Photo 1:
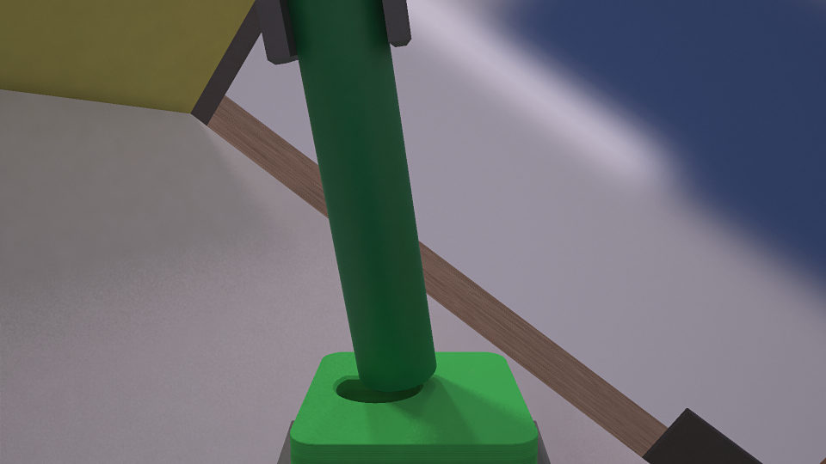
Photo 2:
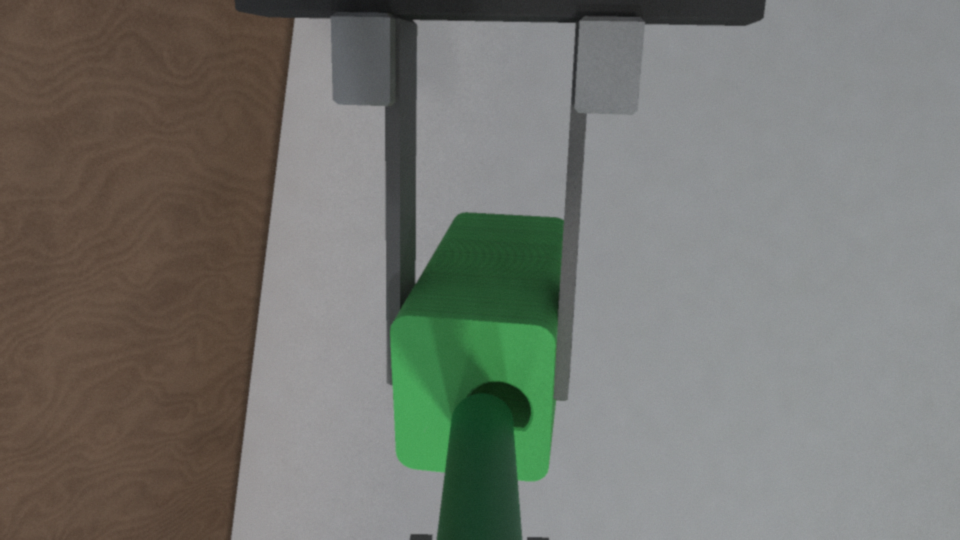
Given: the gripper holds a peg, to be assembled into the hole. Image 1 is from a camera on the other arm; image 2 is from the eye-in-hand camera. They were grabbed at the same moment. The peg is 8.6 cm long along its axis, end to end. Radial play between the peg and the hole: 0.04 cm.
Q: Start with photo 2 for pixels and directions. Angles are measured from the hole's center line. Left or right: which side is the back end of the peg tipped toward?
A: Right
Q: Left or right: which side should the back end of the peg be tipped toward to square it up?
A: Left
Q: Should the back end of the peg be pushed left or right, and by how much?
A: Left, 6°
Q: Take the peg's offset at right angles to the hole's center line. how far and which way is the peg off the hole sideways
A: 3 mm left
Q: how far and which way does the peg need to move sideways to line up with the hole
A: 3 mm right
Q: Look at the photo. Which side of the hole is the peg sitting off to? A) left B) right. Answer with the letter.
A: A
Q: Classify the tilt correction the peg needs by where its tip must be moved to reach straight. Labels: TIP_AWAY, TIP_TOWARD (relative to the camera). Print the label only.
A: TIP_TOWARD
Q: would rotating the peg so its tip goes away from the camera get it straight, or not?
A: no
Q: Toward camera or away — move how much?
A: 3 mm toward the camera.
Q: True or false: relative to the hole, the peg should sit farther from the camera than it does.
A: False
